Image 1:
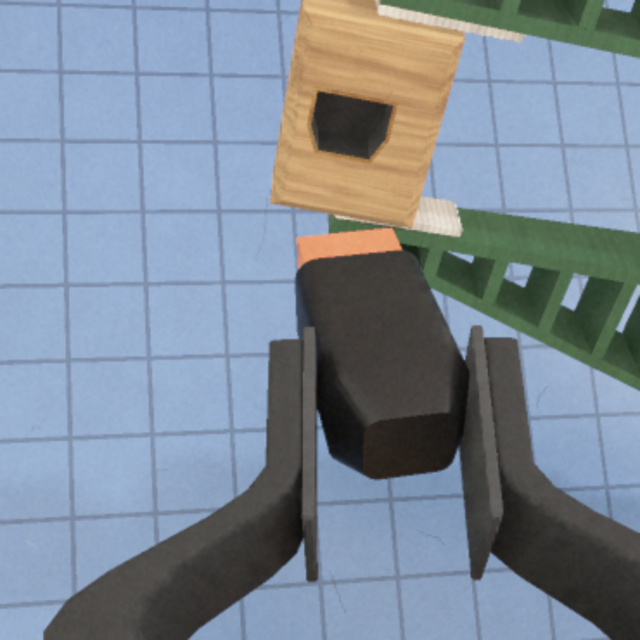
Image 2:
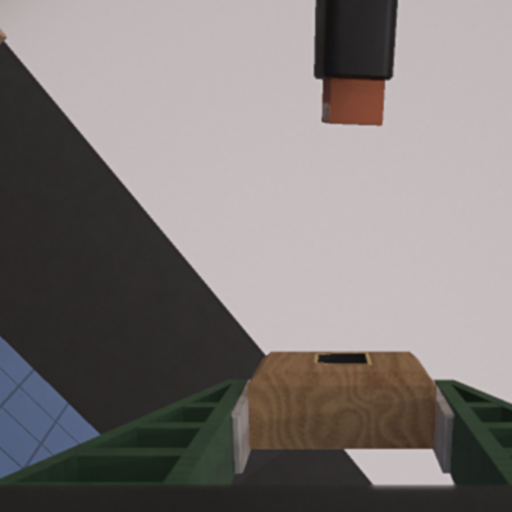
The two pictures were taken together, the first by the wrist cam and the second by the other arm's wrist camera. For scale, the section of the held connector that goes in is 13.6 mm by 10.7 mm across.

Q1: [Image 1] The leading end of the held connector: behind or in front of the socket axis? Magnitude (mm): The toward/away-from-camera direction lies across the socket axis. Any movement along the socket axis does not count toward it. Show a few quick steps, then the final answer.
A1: Image 1: leading end at (344, 264), socket at (349, 126)
Image 2: leading end at (350, 124), socket at (342, 358)
Let g be the gap along the axis, d the offset away from image 1's camera, and s the offset to the right in image 1
s ≈ -1.6 mm
In image 1 it looks 18.9 mm out along the axis: 0.41 g + 0.91 d + 0.01 s = 18.9
In image 2 it looks 50.2 mm out along the axis: 0.98 g - 0.05 d - 0.18 s = 50.2
Solving: g = 50.8 mm, d = -2.1 mm
Answer: In front, 2.1 mm

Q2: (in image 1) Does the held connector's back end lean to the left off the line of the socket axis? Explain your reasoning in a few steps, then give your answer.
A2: Leading end at (344, 264)
30 mm back along its center line: (390, 393)
If it were straight, that would be at (347, 396)
The difference has a component of 43.3 px to the right
At about 8.22 px/mm, that's 43.3 / 8.22 = 5.3 mm
Its back end leans asin(5.3 / 30) = 10° that way, so its leading end points to the left
Answer: No

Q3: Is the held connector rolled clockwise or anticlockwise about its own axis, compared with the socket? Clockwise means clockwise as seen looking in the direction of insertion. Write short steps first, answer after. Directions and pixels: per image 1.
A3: Across its leading end, its midline runs from (297, 269) to (390, 259)
Matched to the socket, that would run from (298, 261) to (389, 267)
So it's rolled about 12° anticlockwise
Answer: Anticlockwise

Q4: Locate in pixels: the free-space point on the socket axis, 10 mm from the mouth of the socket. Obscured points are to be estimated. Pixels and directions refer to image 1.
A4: (350, 151)

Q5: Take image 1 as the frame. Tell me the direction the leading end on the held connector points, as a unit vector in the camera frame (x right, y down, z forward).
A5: [-0.19, -0.65, 0.73]

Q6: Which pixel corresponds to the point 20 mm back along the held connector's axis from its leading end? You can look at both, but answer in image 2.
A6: (354, 17)

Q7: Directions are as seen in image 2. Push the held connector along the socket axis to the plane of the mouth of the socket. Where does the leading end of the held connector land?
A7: (348, 357)

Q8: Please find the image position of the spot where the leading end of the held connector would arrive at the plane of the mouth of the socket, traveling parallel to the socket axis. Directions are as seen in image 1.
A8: (340, 117)
